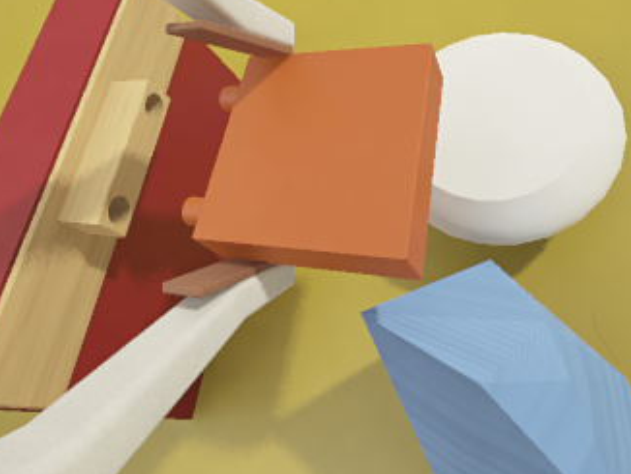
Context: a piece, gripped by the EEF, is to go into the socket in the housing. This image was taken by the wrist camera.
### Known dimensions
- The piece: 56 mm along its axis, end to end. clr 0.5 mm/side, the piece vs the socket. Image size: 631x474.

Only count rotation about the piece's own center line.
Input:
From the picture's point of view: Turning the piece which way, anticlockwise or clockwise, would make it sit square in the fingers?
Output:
Anticlockwise

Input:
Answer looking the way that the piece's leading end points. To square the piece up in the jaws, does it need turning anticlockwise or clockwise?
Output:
Anticlockwise

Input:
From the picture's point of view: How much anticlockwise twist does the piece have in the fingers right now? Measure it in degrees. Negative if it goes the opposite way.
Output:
-29

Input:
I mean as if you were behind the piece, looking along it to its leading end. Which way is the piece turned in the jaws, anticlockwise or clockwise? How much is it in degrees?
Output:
Clockwise, 29°
